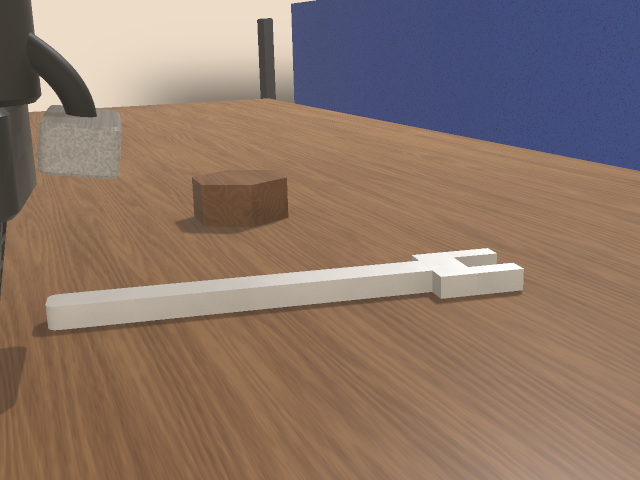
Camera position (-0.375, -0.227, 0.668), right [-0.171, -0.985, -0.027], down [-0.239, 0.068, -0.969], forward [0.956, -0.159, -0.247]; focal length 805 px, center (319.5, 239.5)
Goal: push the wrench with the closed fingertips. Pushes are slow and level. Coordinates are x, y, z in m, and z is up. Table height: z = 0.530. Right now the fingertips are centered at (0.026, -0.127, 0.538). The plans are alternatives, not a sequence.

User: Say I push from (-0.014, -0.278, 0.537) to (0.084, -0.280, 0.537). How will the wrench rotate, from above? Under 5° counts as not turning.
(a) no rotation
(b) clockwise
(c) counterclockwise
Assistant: b

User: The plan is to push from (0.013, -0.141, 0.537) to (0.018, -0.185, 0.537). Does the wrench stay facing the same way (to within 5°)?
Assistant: Yes

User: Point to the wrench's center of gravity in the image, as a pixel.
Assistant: (311, 287)

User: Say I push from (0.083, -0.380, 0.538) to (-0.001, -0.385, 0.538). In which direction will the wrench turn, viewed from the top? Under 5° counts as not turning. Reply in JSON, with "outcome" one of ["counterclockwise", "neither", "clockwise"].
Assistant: {"outcome": "clockwise"}

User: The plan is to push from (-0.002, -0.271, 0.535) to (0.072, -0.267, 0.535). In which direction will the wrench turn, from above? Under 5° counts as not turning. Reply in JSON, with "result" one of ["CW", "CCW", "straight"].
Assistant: {"result": "CW"}

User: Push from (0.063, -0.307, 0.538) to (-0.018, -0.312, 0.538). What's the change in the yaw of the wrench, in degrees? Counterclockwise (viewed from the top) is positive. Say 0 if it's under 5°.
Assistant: -28

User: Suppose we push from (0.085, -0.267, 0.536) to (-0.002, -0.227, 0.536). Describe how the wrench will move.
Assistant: It slides, and turns counterclockwise by about 20° (seen from above).

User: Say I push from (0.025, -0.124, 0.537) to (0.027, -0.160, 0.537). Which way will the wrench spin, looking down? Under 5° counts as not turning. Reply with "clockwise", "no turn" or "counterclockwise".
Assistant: no turn

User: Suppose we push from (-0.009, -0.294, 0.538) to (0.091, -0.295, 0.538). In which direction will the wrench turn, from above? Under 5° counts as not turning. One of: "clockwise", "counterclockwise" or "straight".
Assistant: counterclockwise

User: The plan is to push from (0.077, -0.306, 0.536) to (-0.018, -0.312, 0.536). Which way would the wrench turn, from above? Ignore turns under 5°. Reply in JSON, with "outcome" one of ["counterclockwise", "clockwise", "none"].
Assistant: {"outcome": "clockwise"}

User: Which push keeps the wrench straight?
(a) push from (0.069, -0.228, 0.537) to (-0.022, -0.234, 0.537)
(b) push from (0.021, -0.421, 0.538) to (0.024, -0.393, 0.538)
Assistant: (b)
